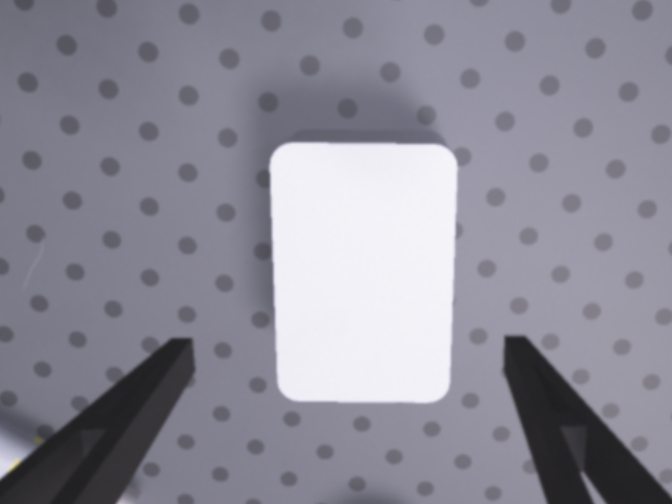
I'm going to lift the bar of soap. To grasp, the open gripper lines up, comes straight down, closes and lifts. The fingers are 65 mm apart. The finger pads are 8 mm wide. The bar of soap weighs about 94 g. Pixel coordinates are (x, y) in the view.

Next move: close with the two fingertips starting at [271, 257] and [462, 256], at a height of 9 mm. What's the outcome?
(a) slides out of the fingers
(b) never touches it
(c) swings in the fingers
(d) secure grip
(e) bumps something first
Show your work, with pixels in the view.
Way in: clear.
The fingers overlap it by 16 mm from their tips.
Width at the pads: 55 mm
Once gripped, the pads press on it head-on.
Weight: about 94 g
Center of mass: [365, 262], 1 mm horizontally from the middle of where it's gripped
The pads can hold that.
Answer: d
